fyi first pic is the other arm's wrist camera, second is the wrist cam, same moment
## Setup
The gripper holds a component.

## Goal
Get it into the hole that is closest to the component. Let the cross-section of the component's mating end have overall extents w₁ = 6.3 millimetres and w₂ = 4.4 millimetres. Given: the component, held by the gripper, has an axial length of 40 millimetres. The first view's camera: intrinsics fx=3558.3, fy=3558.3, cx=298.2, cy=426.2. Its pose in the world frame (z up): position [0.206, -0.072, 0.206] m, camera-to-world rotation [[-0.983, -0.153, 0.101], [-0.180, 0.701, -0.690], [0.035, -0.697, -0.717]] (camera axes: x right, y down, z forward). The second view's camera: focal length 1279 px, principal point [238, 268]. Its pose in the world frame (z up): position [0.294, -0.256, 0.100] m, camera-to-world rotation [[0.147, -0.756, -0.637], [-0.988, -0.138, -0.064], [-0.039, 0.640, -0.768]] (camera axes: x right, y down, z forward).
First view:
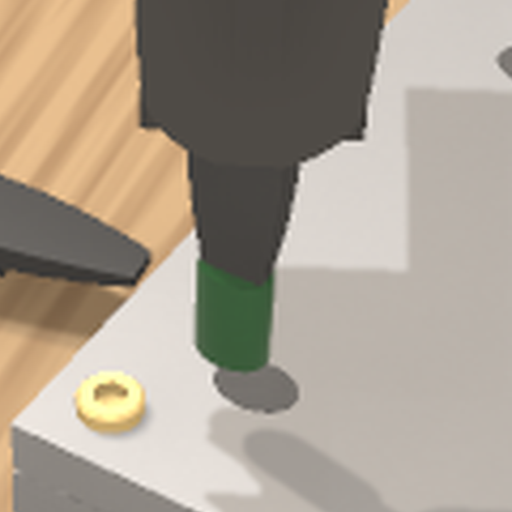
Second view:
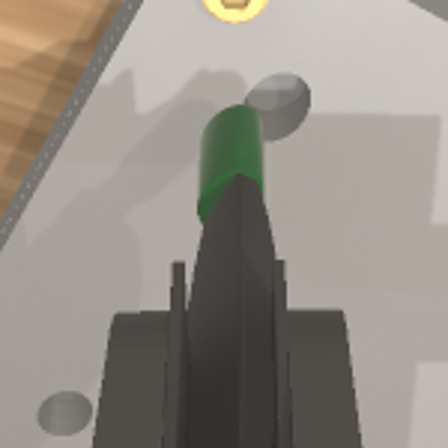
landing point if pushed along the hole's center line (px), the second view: [235, 87]
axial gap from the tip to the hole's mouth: 7.0 mm
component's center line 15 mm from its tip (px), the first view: [240, 198]
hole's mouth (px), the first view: [256, 385]
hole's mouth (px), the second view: [275, 108]
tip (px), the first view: [231, 350]

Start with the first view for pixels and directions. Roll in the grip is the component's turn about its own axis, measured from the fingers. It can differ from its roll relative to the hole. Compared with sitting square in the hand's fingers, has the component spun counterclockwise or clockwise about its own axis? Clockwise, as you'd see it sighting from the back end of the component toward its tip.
clockwise

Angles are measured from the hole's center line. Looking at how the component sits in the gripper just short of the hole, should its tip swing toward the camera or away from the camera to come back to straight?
Its tip should swing 2° away from the camera.

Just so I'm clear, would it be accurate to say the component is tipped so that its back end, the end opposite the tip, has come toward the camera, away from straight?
No
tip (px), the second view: [231, 135]

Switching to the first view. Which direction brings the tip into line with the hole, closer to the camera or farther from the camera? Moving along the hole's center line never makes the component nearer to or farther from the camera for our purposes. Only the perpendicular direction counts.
farther
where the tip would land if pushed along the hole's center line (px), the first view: [229, 415]
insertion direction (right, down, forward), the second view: [0.04, -0.64, 0.77]
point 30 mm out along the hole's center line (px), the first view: [267, 90]
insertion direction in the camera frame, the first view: [-0.04, 0.70, 0.72]
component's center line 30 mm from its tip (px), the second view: [229, 425]

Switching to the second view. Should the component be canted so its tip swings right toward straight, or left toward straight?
Right

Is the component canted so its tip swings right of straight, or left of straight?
Left

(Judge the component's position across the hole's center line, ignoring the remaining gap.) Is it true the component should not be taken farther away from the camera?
No
